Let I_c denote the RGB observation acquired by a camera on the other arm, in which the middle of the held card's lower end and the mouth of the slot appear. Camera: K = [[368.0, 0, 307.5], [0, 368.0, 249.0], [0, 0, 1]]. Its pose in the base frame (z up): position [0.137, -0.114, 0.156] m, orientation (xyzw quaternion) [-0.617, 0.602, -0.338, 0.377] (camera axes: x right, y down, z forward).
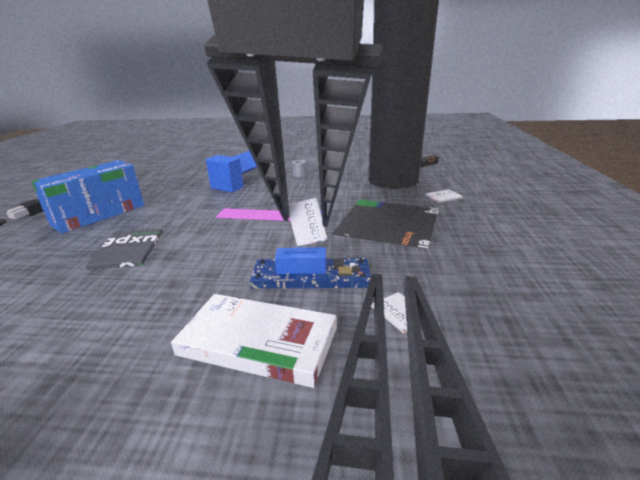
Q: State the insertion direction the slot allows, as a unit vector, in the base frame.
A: [0.00, 0.00, -1.00]
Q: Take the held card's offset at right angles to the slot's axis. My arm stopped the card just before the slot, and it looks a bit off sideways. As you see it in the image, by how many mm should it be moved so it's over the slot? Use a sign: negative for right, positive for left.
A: +9.0 mm
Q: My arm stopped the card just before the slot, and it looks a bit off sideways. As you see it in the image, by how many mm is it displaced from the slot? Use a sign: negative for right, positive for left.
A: -9.0 mm
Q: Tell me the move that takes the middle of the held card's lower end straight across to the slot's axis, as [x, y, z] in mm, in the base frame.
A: [-7.7, 8.4, 0.0]
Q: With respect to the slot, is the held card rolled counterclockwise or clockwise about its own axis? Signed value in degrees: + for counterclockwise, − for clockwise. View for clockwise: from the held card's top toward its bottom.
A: -13
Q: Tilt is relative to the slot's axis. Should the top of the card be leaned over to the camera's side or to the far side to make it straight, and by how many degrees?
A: To the camera's side, 20 degrees.
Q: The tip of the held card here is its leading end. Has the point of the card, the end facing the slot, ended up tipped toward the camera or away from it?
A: Toward the camera
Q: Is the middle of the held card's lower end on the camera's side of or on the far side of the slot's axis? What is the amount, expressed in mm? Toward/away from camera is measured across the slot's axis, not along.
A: far side, 7.1 mm
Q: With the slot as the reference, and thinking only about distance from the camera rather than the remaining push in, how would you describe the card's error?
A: Further from the camera than the target
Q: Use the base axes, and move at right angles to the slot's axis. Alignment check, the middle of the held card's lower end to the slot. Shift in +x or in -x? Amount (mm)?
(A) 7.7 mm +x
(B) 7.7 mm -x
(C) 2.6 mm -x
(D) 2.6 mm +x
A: B
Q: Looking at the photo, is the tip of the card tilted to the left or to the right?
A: To the right.
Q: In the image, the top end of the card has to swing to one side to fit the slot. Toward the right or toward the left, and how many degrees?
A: Toward the right, 12°
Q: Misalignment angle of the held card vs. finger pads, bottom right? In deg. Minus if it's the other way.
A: 22
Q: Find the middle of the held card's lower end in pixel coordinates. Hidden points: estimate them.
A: x=312, y=242
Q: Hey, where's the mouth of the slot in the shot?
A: x=300, y=252
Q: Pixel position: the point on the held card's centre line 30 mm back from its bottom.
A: x=302, y=204
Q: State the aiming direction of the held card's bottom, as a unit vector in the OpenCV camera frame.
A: [0.25, 0.95, 0.16]
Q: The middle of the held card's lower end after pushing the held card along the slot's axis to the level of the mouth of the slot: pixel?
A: x=312, y=247
